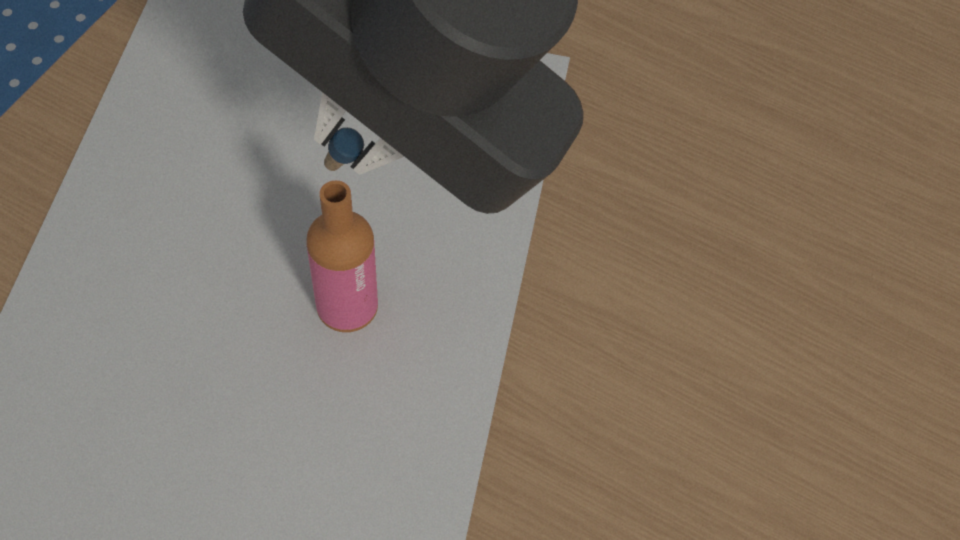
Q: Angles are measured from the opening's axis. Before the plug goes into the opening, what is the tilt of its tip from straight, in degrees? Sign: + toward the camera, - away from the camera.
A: -15°

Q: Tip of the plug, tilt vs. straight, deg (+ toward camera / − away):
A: -15°

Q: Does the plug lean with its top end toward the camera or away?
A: toward

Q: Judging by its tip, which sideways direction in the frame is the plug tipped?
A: Left
